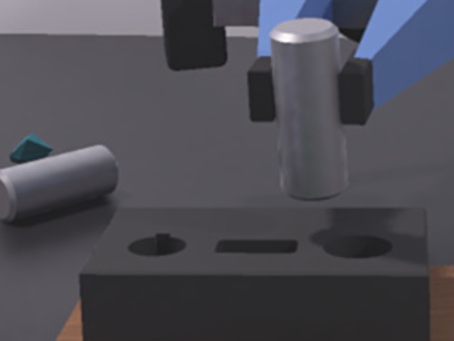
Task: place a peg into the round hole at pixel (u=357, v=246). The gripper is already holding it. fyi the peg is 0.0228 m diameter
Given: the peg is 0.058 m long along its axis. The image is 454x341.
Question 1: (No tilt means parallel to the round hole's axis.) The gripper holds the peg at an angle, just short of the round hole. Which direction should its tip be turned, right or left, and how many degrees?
Left, 2 degrees

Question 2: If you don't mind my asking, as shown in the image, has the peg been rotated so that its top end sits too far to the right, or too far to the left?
Its top end sits 2° too far to the left.

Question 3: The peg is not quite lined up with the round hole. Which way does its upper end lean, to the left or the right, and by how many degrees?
To the left, 2°

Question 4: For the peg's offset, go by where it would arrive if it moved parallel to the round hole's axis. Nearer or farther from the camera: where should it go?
nearer

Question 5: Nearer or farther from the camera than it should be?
farther

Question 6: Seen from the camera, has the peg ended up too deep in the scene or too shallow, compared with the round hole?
Too deep

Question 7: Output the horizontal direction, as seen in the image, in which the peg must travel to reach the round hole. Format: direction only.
right

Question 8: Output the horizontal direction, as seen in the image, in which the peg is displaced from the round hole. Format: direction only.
left

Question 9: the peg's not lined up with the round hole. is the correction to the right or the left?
to the right

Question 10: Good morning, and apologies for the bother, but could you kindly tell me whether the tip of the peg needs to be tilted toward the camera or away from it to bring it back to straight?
Toward
